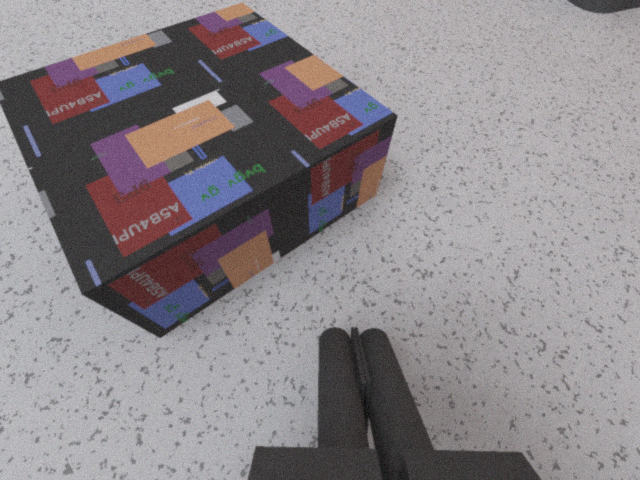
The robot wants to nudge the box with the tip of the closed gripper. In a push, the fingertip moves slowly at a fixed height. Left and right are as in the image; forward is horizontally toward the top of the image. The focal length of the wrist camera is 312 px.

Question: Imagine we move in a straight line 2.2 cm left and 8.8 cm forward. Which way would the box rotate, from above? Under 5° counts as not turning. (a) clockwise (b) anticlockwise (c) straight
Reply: b

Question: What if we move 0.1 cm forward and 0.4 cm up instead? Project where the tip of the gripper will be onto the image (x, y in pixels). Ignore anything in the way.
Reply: (354, 341)
